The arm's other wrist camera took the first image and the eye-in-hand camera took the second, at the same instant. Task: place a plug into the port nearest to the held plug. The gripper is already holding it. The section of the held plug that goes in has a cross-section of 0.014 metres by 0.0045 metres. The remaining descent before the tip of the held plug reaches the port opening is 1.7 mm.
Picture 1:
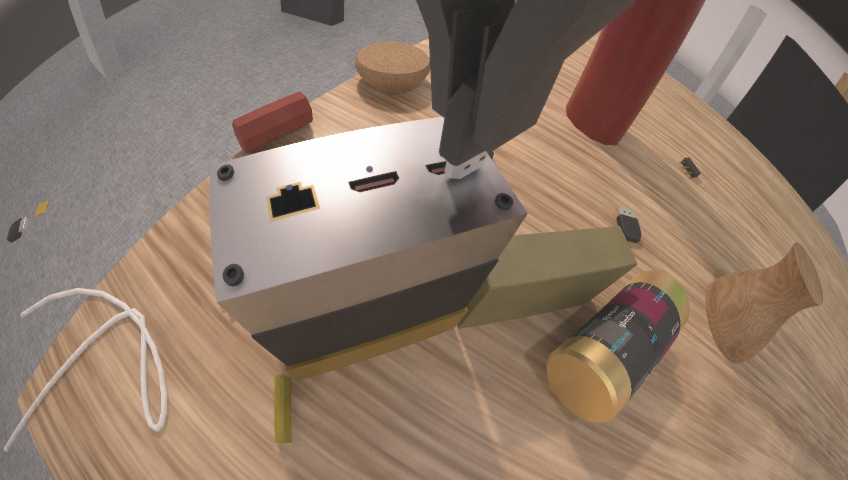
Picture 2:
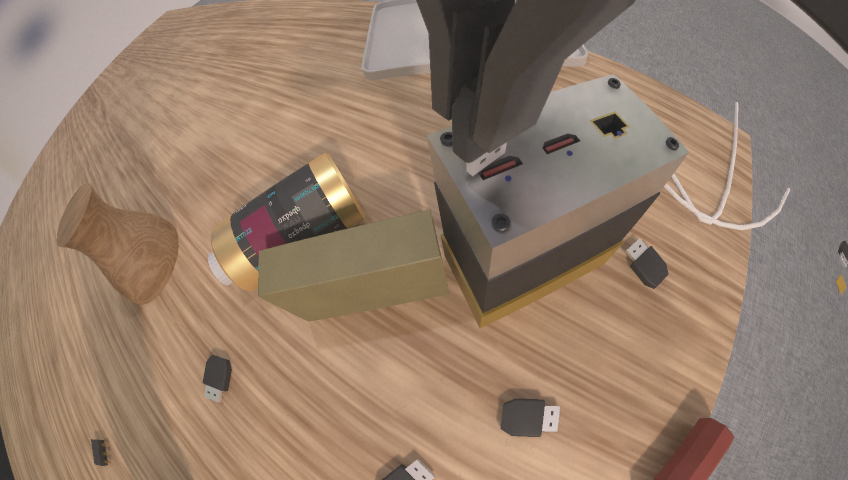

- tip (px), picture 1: (466, 167)
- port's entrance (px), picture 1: (449, 166)
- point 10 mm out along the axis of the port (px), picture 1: (456, 141)
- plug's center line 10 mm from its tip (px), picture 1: (473, 143)
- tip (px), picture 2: (484, 160)
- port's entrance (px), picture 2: (499, 166)
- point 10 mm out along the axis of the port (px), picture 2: (501, 145)
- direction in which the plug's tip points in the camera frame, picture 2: [0.08, 0.44, 0.89]
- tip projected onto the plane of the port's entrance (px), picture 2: (483, 163)
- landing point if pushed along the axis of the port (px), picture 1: (465, 171)

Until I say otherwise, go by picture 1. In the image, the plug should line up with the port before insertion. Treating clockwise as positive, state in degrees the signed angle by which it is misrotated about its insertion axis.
-16.8°

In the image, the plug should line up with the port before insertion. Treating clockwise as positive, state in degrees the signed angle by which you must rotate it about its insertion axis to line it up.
+16.8°

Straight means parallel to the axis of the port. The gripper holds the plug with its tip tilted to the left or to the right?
The tip is tilted to the right.

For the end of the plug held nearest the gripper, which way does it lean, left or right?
left

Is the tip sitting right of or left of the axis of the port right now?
right

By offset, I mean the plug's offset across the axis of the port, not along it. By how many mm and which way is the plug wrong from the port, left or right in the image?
4.9 mm right

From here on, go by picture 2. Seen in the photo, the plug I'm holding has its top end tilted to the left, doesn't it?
No

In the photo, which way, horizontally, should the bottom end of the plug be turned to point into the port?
Right
